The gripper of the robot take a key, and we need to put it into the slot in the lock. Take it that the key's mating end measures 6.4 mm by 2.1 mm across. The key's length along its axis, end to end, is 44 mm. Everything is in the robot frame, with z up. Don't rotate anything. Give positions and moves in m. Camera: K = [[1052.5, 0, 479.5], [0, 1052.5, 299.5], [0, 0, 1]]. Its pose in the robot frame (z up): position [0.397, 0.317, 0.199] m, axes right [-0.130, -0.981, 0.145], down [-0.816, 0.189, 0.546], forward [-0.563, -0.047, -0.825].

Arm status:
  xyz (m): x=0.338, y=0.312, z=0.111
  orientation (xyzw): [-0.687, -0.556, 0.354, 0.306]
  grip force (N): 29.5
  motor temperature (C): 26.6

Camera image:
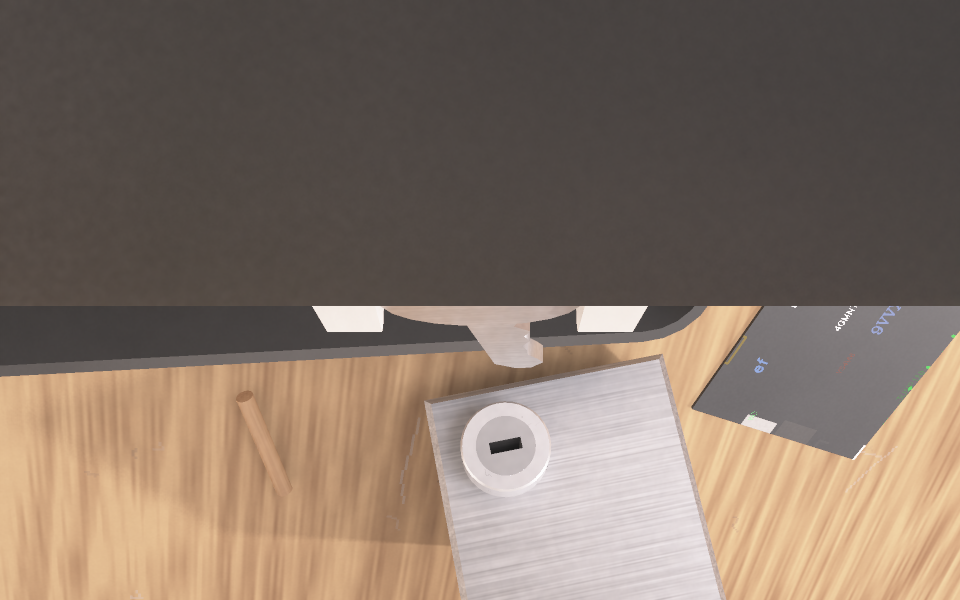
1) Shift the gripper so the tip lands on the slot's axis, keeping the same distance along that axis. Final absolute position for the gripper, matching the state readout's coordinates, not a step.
x=0.340, y=0.312, z=0.108

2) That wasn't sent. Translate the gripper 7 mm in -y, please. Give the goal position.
x=0.338, y=0.305, z=0.111
